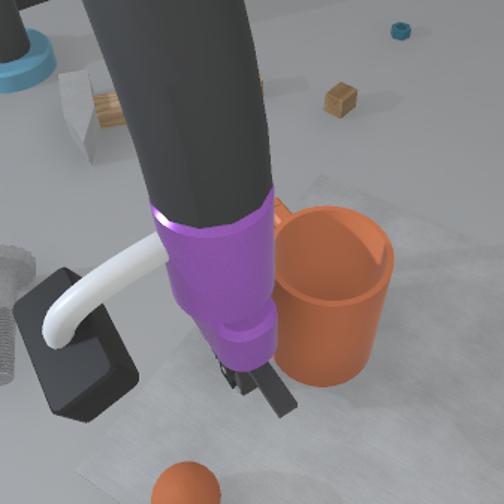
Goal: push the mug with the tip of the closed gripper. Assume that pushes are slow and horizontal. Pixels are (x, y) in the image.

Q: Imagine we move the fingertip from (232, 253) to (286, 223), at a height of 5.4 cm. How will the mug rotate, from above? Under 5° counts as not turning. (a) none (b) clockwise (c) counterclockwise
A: b
